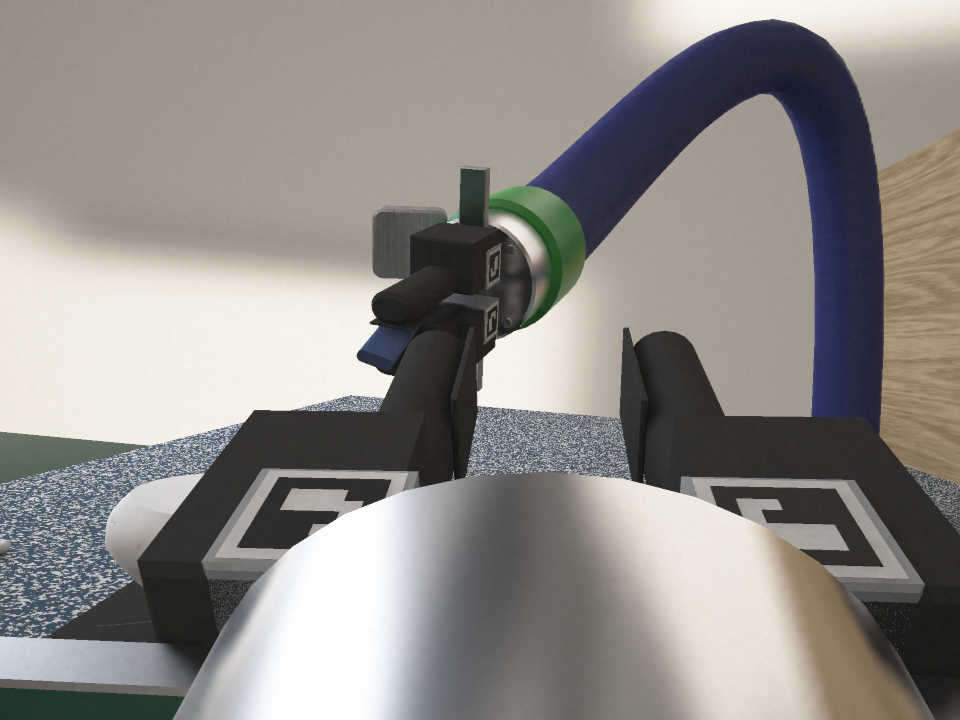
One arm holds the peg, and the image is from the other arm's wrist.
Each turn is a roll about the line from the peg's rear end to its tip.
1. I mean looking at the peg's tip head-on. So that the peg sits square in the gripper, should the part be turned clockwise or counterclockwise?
Counterclockwise

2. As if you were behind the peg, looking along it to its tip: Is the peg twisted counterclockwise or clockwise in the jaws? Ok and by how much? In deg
Counterclockwise, 16°

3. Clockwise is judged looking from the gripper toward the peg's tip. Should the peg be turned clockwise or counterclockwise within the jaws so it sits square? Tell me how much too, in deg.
Clockwise, 16°
